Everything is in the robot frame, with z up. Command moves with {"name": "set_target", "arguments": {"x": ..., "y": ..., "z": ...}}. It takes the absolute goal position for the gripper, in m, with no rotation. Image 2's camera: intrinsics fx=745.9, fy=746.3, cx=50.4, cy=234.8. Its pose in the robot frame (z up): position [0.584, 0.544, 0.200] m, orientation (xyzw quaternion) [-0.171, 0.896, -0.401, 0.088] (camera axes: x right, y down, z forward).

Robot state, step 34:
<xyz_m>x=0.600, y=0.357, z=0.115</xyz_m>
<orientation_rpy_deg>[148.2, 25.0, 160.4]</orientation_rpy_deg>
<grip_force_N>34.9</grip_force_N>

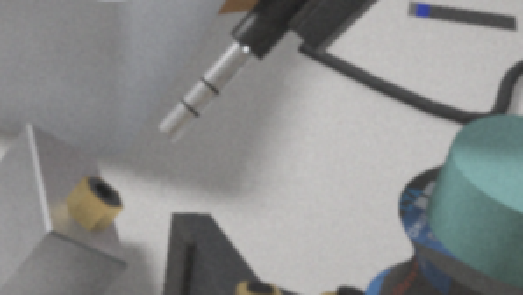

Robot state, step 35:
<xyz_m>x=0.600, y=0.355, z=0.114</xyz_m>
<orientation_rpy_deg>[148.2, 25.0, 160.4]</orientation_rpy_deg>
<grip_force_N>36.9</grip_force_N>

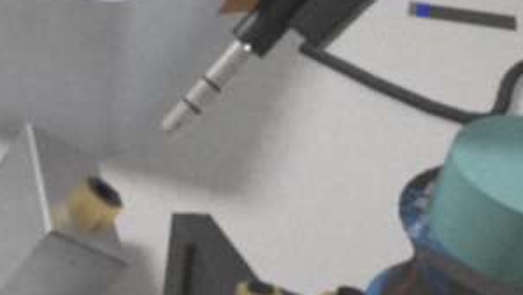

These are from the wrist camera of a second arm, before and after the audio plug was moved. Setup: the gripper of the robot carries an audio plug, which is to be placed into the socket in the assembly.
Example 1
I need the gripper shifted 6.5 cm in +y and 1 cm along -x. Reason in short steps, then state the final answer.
Now at x=0.600, y=0.355, z=0.114
Move by x=-0.010, y=0.065, z=0.000
x: 0.600 - 0.010 = 0.590
y: 0.355 + 0.065 = 0.420
z: 0.114 + 0.000 = 0.114
=> {"name": "set_target", "arguments": {"x": 0.590, "y": 0.420, "z": 0.114}}

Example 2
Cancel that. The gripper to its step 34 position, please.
{"name": "set_target", "arguments": {"x": 0.600, "y": 0.357, "z": 0.115}}
